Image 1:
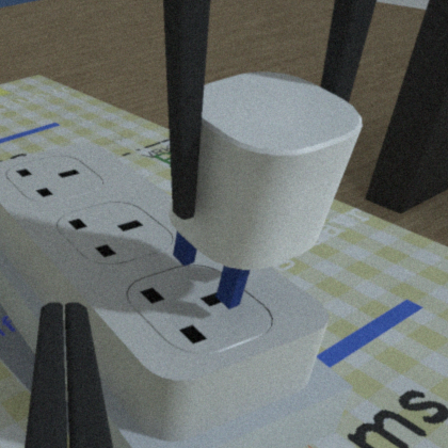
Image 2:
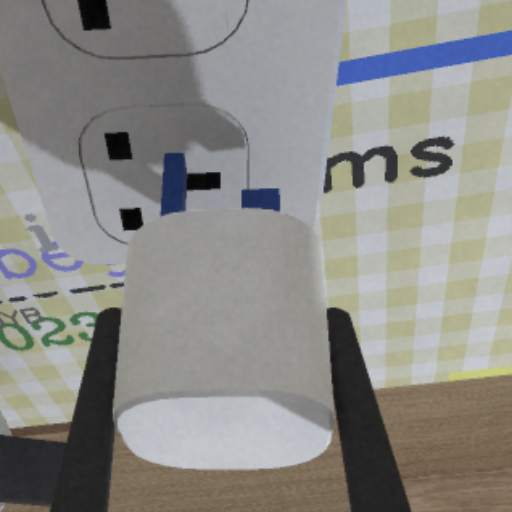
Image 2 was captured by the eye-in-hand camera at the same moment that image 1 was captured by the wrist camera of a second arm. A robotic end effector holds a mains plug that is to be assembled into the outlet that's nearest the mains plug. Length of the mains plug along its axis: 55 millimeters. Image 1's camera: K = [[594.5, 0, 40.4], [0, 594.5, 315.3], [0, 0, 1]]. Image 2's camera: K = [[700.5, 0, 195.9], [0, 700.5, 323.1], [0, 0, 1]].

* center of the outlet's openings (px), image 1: (196, 305)
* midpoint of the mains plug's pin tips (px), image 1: (228, 270)
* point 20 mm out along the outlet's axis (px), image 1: (204, 251)
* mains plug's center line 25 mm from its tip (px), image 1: (245, 205)
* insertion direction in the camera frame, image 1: [0.05, 0.78, 0.63]
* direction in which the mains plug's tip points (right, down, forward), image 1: [0.03, 0.69, 0.72]
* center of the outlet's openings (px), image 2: (167, 183)
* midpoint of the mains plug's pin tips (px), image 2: (225, 194)
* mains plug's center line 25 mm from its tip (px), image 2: (225, 293)
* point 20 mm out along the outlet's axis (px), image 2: (165, 248)
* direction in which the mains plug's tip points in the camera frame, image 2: [0.02, -0.88, 0.48]
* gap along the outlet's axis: 7.4 mm
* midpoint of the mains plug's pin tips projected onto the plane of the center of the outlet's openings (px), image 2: (224, 171)
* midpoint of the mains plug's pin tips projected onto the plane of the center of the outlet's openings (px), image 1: (225, 289)
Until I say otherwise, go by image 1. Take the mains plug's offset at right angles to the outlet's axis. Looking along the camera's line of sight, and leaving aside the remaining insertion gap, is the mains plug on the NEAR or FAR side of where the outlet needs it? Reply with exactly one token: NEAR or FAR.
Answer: FAR
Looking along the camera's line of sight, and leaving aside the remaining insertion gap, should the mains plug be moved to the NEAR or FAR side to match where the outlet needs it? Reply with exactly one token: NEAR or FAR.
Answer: NEAR
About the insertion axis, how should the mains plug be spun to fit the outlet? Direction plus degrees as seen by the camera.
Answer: CW 2°
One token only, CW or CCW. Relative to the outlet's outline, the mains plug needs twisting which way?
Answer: CW
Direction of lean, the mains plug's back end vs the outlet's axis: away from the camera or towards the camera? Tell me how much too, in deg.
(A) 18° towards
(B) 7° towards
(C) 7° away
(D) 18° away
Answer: B
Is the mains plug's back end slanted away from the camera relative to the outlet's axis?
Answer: no
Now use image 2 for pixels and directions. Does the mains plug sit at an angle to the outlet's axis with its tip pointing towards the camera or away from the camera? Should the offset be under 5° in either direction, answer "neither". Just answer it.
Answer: towards
